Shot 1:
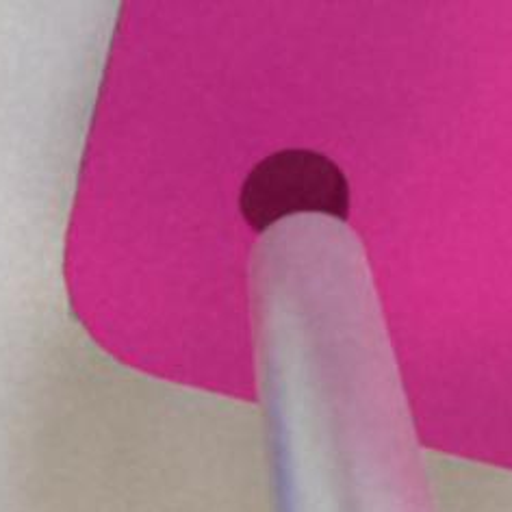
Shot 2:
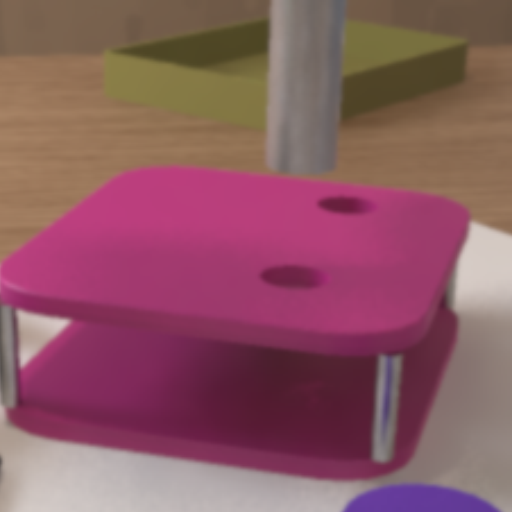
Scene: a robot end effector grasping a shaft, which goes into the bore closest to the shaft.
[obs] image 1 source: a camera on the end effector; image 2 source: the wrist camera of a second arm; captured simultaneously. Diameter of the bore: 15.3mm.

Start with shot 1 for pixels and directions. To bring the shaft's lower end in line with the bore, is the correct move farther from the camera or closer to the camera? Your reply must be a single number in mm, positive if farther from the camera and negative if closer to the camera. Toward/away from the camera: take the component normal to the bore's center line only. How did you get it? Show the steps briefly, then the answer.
Shot 1: leading end at [307, 269], bore at [294, 203]
Shot 2: leading end at [301, 165], bore at [295, 276]
Let g be the gap along the axis, d the offset away from shot 1's camera, and s the offset to the right in shot 1
s ≈ 0.0 mm
In shot 1 it looks 8.1 mm out along the axis: 0.33 g + 0.94 d = 8.1
In shot 2 it looks 22.8 mm out along the axis: 0.95 g + 0.09 d + 0.31 s = 22.8
Solving: g = 24.0 mm, d = 0.2 mm
=> -0.2
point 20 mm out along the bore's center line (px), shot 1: [304, 256]
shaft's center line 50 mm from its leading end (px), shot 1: [342, 467]
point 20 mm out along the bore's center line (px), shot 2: [299, 184]
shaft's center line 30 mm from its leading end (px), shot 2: [308, 12]
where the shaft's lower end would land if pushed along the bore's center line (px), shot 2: [295, 276]
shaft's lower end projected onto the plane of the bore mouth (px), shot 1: [295, 204]
